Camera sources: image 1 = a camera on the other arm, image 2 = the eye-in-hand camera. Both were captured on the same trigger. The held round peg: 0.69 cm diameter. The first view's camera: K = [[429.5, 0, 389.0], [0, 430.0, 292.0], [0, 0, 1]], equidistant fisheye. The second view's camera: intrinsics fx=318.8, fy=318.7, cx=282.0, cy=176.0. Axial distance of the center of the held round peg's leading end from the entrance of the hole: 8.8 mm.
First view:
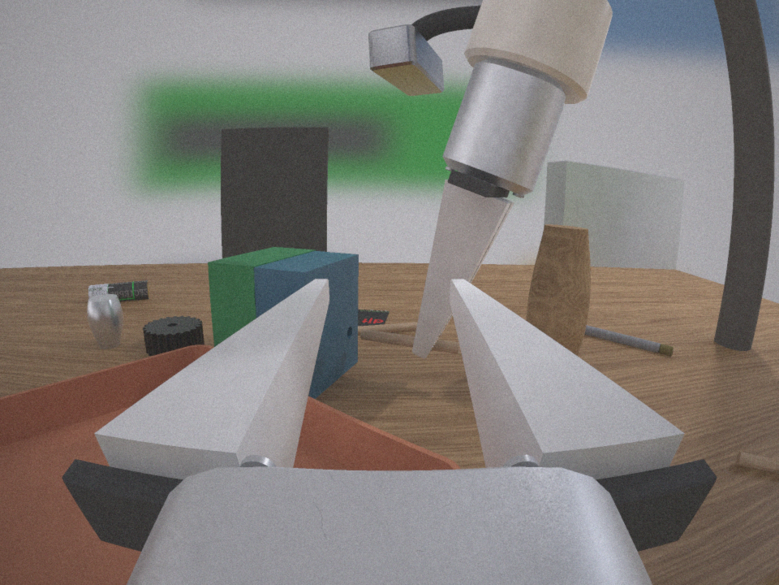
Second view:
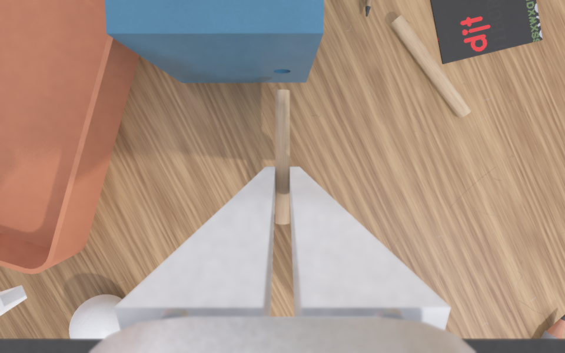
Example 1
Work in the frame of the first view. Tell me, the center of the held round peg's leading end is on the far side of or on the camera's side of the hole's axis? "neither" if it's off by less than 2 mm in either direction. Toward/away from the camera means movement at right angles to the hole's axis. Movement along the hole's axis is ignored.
neither

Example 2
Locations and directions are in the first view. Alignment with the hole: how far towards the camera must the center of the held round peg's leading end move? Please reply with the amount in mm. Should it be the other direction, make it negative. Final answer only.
0

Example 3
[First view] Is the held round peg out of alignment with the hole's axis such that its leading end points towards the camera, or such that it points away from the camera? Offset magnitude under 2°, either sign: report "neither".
neither
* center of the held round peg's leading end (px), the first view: [362, 334]
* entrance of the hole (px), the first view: [349, 332]
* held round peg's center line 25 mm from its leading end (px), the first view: [400, 339]
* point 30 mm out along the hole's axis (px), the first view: [394, 339]
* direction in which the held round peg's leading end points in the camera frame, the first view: [-0.94, -0.11, 0.32]
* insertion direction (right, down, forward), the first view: [-0.94, -0.11, 0.32]
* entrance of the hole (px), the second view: [282, 71]
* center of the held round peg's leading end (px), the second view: [282, 90]
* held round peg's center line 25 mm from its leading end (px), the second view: [282, 145]
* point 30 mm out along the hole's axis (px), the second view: [282, 136]
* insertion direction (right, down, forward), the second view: [0.00, -1.00, -0.09]
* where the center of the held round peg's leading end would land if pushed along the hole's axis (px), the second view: [282, 71]
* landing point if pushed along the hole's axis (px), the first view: [349, 332]
